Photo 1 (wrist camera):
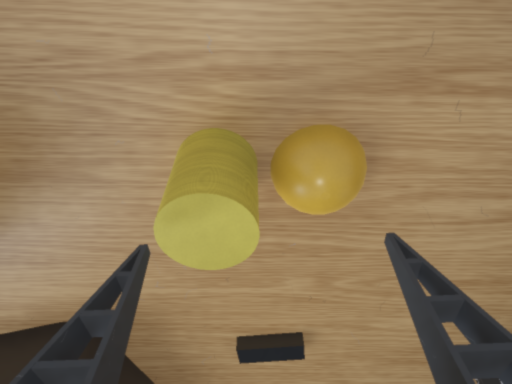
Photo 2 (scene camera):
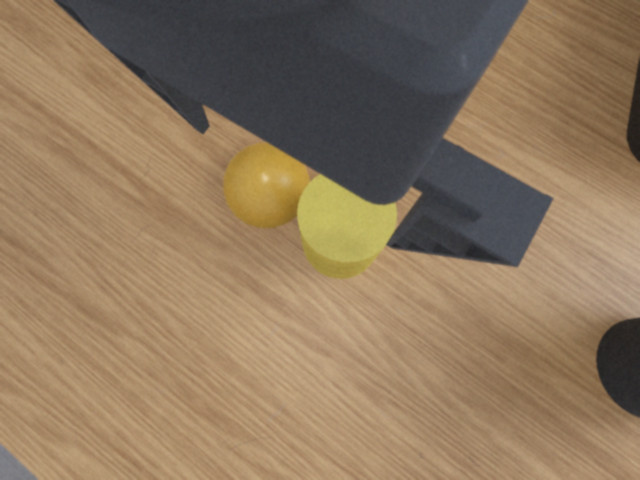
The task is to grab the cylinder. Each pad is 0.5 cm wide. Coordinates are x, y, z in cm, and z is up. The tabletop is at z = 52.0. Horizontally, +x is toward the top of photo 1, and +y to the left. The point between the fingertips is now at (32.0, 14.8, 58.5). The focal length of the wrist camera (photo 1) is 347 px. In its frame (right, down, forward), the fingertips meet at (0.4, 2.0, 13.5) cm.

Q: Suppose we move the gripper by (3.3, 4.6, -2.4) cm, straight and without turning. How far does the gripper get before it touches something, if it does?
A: All the way

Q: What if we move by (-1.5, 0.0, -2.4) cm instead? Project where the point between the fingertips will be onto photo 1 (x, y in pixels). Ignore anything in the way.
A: (263, 229)
